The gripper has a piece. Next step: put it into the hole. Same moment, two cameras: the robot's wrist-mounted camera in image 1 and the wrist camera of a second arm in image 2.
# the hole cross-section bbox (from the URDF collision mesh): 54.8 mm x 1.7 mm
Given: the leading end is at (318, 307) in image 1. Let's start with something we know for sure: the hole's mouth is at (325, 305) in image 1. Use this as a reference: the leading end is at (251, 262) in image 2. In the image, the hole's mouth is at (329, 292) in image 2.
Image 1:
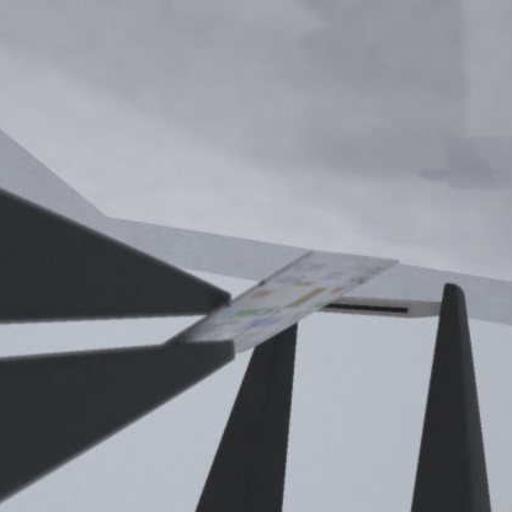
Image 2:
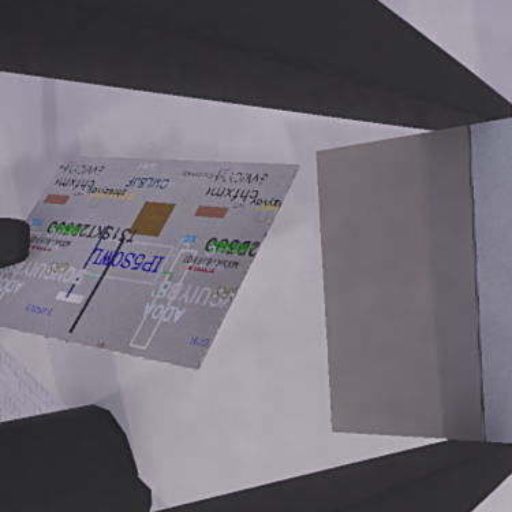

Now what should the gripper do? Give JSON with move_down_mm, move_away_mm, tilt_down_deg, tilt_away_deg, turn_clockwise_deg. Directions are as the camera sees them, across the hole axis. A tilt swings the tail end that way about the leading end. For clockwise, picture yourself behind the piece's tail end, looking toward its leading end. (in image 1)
{"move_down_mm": -0.7, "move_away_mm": 7.5, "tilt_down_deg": -1, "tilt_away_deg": 9, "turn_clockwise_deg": 33}

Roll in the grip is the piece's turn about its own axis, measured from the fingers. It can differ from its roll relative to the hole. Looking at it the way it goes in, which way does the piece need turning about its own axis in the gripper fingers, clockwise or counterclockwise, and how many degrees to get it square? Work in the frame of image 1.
26° clockwise

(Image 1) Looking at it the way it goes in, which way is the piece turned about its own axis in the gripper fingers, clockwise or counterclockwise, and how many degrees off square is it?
26° counterclockwise
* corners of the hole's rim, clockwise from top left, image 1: (254, 298), (405, 307), (405, 313), (254, 303)
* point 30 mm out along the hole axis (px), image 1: (283, 306)
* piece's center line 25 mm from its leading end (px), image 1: (292, 311)
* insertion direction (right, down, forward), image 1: [0.60, -0.06, 0.80]
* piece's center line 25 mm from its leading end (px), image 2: (172, 252)
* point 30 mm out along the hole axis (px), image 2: (225, 297)
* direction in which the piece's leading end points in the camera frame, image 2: [0.85, 0.13, -0.51]
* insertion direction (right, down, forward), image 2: [0.85, -0.02, -0.53]
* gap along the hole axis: 21 mm
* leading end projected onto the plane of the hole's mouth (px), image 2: (327, 256)
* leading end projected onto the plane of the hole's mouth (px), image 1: (346, 306)
